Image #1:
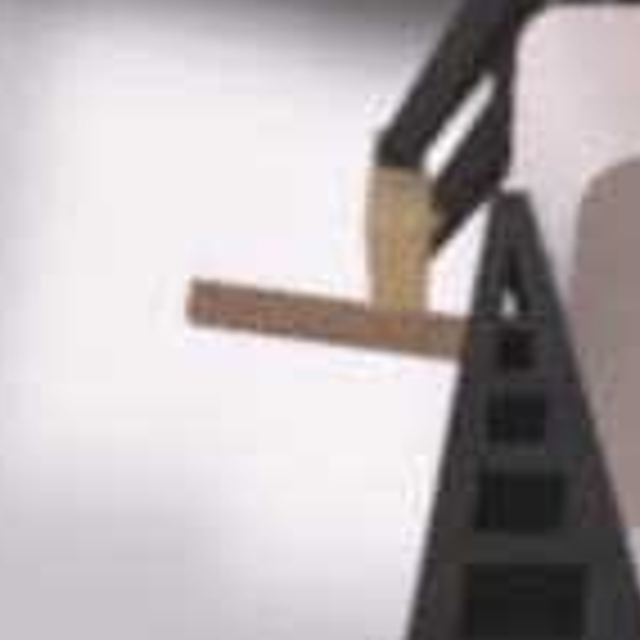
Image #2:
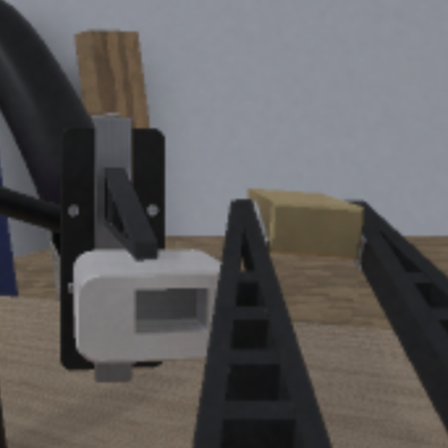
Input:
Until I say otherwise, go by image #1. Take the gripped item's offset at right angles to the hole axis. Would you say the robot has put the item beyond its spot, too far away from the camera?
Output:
Yes
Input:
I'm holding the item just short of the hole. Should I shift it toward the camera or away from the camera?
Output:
I should shift it toward the camera.
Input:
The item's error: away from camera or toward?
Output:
Away from the camera.
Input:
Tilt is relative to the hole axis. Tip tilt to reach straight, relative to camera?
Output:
6° toward the camera.
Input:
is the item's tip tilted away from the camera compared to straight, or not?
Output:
yes
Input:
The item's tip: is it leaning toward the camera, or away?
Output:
away
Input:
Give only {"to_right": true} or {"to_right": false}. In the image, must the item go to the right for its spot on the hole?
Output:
{"to_right": true}
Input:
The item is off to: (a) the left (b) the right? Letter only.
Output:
a
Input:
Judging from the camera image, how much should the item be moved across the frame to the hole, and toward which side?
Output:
27.7 mm toward the right
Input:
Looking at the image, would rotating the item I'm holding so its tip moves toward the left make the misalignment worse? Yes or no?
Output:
Yes
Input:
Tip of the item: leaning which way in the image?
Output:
Left
